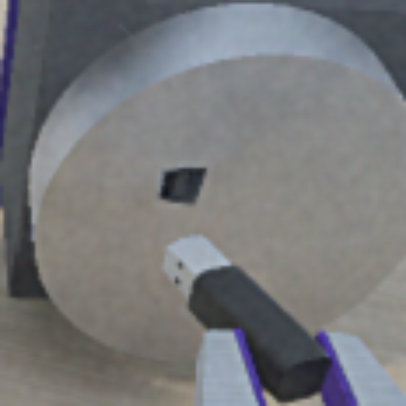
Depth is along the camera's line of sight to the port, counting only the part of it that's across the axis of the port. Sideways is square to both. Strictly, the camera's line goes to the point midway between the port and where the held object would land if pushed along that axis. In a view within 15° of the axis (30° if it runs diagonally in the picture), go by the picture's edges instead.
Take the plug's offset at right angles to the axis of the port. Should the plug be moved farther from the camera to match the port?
No
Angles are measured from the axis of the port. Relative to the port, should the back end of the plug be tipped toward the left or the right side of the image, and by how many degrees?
Toward the left side, 20 degrees
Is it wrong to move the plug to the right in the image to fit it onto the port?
No
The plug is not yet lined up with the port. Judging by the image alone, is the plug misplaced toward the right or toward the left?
Toward the left
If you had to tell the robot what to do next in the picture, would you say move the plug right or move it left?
I'd say move it right.
